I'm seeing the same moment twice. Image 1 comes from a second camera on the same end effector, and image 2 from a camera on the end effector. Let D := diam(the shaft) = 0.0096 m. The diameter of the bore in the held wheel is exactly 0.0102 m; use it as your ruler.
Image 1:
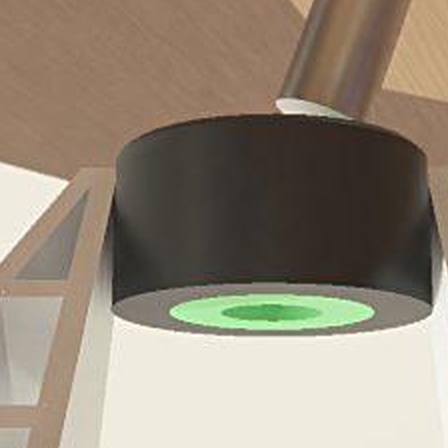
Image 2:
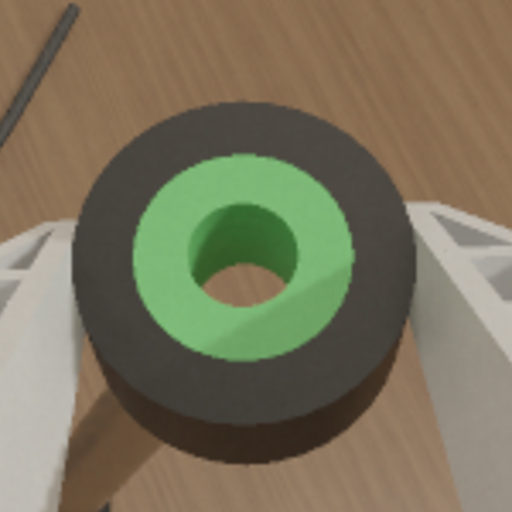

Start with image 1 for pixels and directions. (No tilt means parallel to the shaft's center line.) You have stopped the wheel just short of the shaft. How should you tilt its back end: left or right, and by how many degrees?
Left, 19°
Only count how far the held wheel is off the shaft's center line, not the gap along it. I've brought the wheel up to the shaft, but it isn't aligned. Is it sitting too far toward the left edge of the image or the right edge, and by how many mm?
The left edge, 3.3 mm
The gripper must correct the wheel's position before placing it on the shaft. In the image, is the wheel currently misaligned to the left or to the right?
To the left
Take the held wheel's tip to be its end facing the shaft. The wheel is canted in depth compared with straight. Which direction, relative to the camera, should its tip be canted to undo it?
Toward the camera
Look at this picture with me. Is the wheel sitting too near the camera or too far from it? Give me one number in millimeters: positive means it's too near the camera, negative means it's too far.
-1.6 mm
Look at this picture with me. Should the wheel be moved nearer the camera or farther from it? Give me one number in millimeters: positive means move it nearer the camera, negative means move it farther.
+1.6 mm
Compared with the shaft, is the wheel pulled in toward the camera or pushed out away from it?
Pushed out
